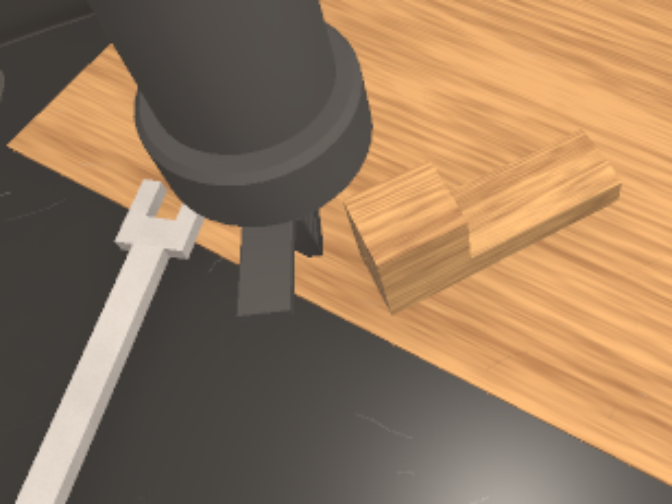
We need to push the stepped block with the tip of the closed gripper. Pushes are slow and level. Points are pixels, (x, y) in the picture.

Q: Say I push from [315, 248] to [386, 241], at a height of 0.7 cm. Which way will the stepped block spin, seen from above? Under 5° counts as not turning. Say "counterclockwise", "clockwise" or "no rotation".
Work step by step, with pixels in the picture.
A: In the picture, it goes mostly right.
The center of mass is at [461, 222]. Projected to the push's height, it's at [462, 234].
The push's line passes through the center of mass.
Pushing right, through the center of mass, slides it with almost no turn.
Answer: no rotation
